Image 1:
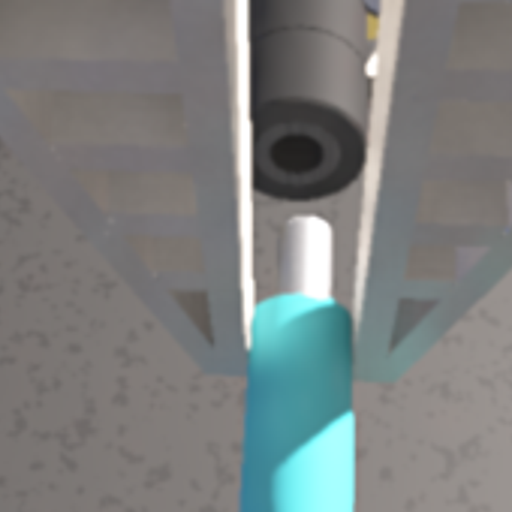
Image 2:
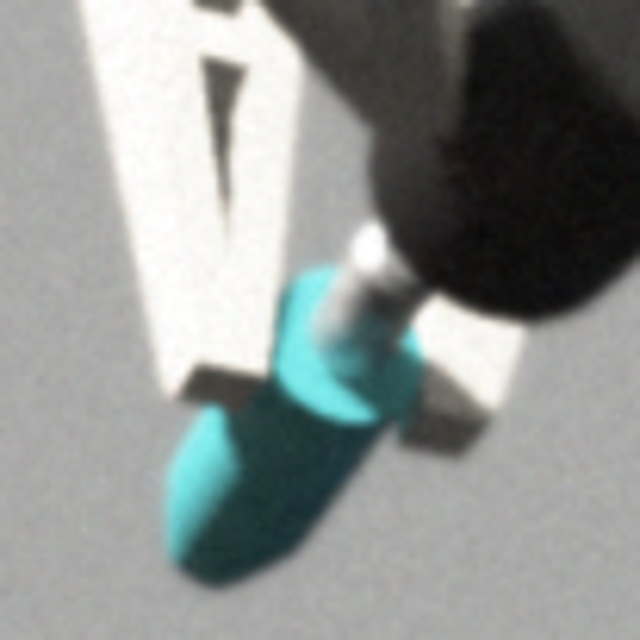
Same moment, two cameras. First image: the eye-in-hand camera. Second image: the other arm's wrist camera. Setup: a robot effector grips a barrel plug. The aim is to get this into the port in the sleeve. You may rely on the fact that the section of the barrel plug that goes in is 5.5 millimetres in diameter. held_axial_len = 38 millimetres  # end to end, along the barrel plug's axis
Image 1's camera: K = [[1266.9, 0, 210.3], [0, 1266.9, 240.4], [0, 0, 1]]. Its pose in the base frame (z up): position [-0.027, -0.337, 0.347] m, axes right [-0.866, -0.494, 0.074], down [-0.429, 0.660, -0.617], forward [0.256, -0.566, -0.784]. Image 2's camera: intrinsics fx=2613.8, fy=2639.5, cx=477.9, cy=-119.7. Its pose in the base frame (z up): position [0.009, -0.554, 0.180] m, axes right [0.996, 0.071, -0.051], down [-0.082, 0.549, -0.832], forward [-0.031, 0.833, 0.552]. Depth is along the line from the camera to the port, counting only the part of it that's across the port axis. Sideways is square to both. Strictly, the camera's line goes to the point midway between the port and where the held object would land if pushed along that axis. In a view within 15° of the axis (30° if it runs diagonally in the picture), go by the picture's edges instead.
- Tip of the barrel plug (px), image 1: [305, 226]
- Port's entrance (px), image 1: [296, 153]
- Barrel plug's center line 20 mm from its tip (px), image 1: [298, 403]
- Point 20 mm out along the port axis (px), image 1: [291, 292]
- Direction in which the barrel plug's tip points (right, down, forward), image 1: [0.07, -0.84, 0.53]
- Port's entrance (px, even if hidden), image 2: [501, 188]
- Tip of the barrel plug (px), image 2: [409, 249]
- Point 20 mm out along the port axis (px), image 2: [379, 313]
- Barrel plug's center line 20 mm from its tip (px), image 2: [299, 415]
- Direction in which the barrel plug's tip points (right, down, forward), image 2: [0.37, -0.61, -0.70]
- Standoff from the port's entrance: 12 mm
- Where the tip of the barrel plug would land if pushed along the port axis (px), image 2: [482, 172]
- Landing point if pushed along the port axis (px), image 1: [307, 150]
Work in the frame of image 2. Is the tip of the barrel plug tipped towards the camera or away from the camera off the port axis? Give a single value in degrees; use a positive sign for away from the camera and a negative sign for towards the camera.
+8
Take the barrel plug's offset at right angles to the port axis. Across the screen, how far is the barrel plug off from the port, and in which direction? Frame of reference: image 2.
1 mm to the left
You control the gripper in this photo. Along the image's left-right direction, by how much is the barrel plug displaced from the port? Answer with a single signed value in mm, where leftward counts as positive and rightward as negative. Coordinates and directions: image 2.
+1 mm
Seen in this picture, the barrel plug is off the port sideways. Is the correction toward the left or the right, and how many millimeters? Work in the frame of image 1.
Toward the left, 1 mm
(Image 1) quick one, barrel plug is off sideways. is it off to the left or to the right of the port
to the right
